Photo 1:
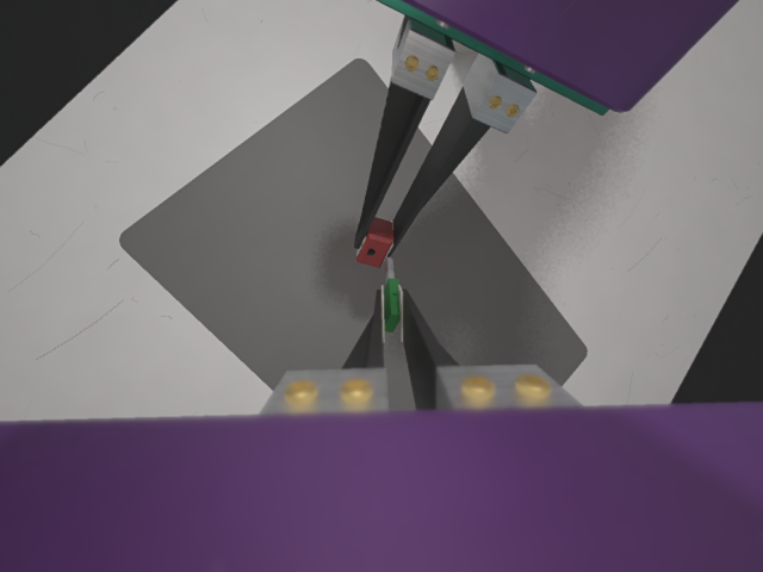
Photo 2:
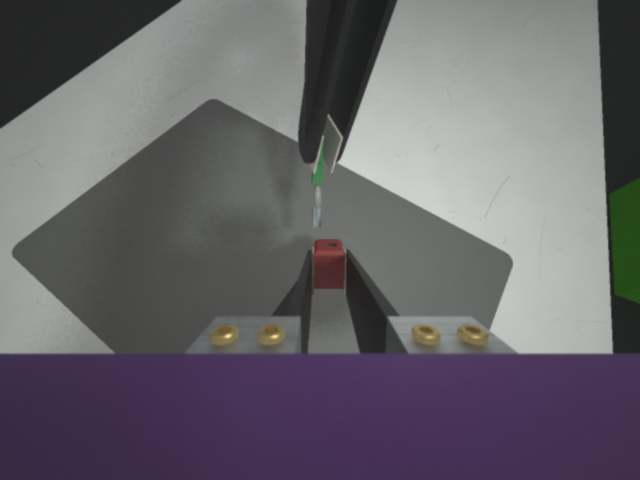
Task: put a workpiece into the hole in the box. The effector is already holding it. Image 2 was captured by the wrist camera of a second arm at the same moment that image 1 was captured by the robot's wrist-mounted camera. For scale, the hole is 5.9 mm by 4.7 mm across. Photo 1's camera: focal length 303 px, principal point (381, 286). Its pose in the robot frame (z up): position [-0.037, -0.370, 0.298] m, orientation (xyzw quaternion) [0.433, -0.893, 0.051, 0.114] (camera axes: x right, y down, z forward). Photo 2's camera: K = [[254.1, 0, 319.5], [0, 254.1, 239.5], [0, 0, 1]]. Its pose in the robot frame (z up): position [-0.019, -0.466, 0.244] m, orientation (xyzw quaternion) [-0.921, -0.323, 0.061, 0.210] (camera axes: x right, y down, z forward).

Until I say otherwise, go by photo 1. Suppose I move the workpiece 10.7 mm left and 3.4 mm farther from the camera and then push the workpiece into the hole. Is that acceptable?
No. Roll the workpiece 4° clockwise, as seen from its rear end. Then make that move, and slide it straight in.
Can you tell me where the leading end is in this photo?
(388, 261)
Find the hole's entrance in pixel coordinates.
(370, 252)
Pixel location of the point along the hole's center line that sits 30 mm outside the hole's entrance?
(370, 287)
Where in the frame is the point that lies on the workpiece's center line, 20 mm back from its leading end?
(389, 285)
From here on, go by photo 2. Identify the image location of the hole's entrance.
(333, 244)
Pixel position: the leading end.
(317, 226)
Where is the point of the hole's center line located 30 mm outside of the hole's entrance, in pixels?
(334, 190)
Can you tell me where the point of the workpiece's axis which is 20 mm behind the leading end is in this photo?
(317, 186)
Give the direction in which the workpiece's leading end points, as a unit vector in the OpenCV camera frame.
[0.00, 0.95, 0.31]
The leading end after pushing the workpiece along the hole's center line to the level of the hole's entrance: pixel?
(317, 248)
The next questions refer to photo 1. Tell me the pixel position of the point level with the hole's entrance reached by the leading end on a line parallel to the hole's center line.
(387, 247)
